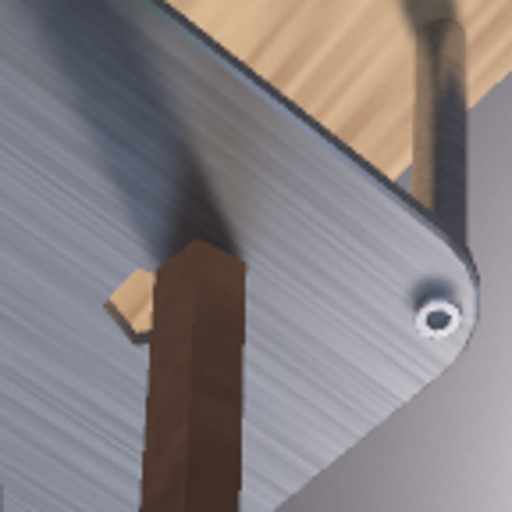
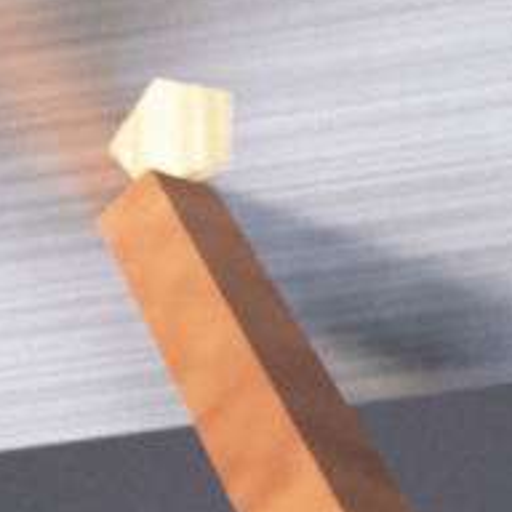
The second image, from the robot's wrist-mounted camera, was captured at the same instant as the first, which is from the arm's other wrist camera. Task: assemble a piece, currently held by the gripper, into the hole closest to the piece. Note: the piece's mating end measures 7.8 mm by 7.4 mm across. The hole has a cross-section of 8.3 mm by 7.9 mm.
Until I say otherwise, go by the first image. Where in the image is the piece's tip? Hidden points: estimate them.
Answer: (201, 279)
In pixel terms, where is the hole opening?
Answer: (151, 309)
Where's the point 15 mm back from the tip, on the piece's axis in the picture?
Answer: (196, 402)
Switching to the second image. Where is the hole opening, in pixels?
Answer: (175, 138)
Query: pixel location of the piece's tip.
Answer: (158, 221)
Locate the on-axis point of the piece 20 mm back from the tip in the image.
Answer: (233, 359)
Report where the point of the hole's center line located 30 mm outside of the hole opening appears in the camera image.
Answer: (323, 331)
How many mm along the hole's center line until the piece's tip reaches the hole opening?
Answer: 0.3 mm
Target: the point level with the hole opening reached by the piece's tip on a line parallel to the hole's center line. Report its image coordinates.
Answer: (157, 219)
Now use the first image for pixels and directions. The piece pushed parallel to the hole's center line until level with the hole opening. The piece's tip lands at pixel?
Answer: (202, 276)
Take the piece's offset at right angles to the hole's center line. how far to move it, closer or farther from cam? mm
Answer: farther, 4.0 mm
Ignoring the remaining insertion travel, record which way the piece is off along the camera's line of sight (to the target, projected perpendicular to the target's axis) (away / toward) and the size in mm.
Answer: Toward, 4.0 mm
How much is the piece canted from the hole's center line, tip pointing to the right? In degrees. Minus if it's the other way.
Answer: -3
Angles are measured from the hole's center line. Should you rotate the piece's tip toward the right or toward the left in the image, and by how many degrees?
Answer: Toward the right, 3°
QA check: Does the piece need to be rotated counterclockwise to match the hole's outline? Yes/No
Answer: Yes
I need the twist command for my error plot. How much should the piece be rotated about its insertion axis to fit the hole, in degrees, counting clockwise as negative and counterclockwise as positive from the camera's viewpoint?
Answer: 9°
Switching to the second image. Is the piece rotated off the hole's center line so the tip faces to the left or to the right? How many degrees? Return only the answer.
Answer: 2° right
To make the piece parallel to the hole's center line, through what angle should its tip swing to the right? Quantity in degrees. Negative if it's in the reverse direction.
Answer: -2
